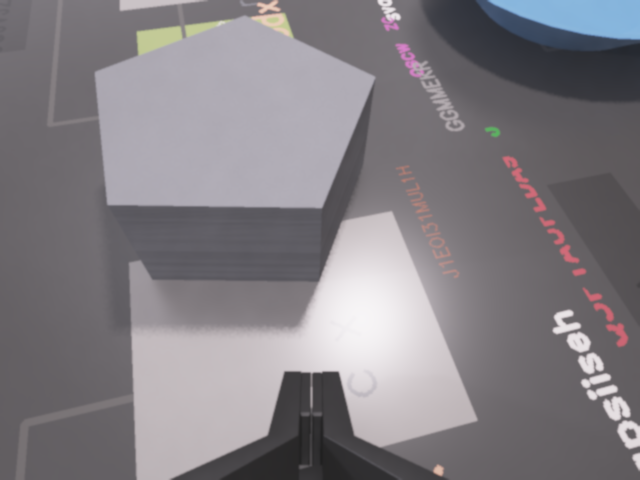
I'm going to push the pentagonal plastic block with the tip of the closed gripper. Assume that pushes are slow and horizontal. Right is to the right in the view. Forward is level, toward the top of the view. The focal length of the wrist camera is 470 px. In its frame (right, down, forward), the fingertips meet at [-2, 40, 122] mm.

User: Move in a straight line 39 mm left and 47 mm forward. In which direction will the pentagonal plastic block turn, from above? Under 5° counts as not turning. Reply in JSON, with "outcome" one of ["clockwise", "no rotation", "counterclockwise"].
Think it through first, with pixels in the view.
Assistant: The push goes from [311, 395] to [188, 242].
In the view, it goes mostly up.
The center of mass is at [239, 152]. Projected to the push's height, it's at [243, 176].
The push's line passes left of the center of mass.
Pushing up, left of the center of mass, turns it clockwise.
Answer: {"outcome": "clockwise"}
